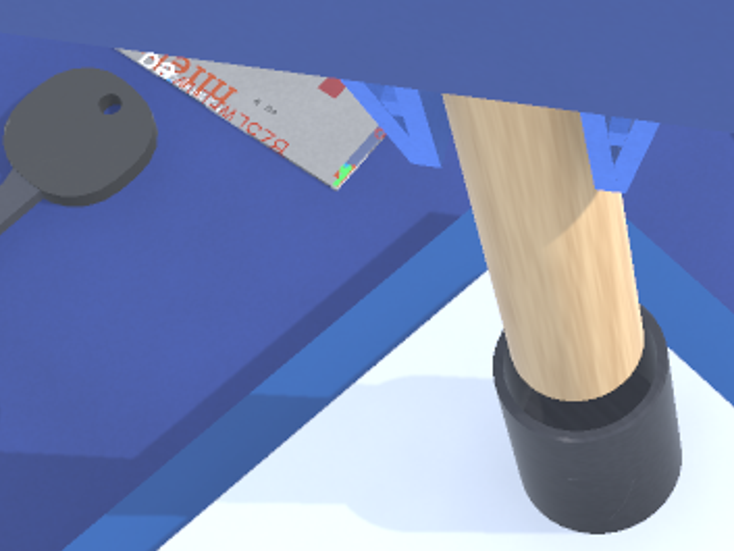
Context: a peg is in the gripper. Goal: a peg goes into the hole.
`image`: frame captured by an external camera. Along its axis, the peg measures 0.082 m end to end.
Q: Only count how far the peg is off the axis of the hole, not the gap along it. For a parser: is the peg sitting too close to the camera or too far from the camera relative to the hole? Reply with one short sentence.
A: It is too far from the camera.

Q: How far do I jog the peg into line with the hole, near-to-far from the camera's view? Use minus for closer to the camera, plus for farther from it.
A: -1.0 mm
